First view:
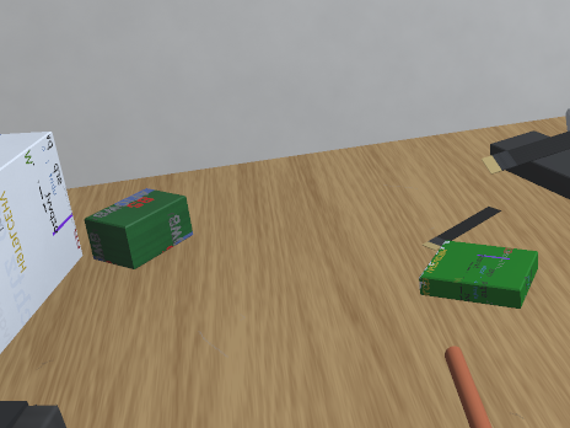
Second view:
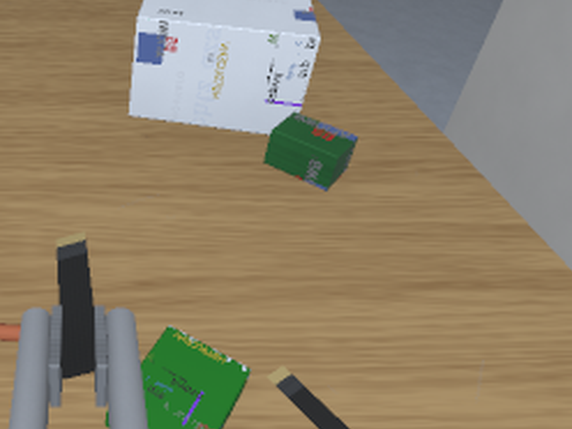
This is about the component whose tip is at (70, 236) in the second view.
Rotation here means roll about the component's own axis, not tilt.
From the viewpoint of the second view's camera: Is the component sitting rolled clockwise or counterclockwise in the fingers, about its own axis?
Counterclockwise

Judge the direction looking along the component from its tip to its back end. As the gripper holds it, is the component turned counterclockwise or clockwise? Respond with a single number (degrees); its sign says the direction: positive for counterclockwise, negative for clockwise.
-16

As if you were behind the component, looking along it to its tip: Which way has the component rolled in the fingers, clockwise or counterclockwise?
Counterclockwise
